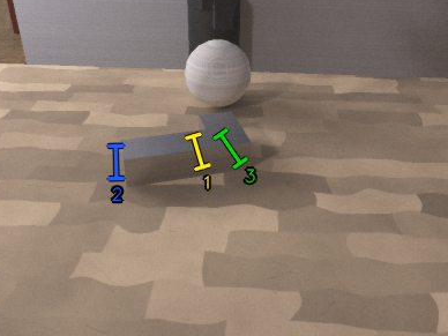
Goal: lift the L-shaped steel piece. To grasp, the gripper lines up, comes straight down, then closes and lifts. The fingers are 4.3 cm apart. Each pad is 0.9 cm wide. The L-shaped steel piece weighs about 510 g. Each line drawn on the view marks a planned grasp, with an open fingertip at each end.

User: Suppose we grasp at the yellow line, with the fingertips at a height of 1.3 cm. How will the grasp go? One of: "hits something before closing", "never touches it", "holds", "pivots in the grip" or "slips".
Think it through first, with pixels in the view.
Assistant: Open fingertips: [193, 136] and [202, 167]
Way in: clear.
The fingers overlap it by 0.8 cm from their tips.
Width at the pads: 2.7 cm
Once gripped, the pads press on it head-on.
Weight: about 510 g
Center of mass: [194, 149], 0.5 cm horizontally from the middle of where it's gripped
The pads can hold that.
Answer: holds
